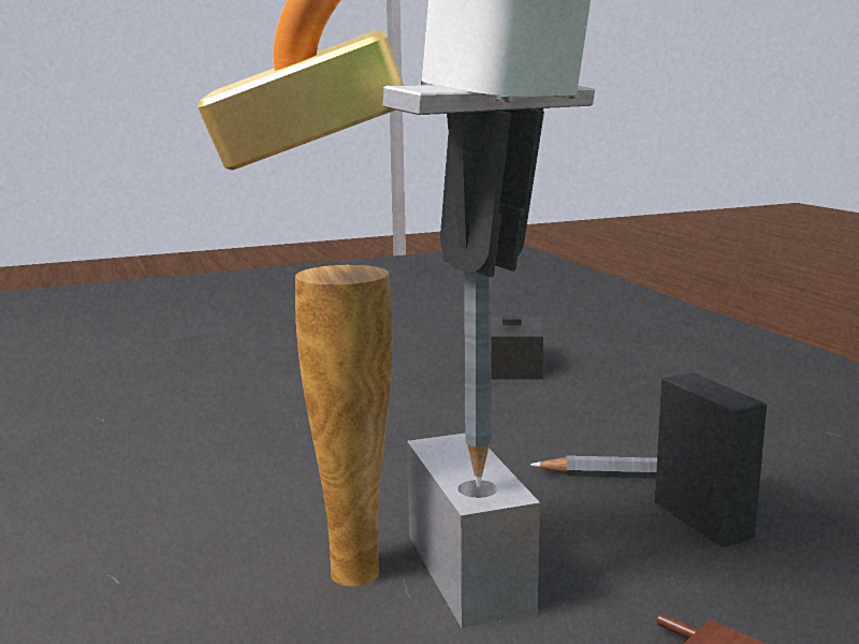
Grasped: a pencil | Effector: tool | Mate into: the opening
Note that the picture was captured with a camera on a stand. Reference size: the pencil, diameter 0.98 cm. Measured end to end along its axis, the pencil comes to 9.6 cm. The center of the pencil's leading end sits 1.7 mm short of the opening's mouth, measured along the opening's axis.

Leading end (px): (478, 486)
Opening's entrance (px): (477, 488)
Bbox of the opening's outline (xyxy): [457, 479, 497, 497]
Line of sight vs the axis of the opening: 64°
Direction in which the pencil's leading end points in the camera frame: [0.02, 0.96, 0.26]
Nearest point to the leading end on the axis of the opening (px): (477, 484)
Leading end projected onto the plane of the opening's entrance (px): (478, 490)
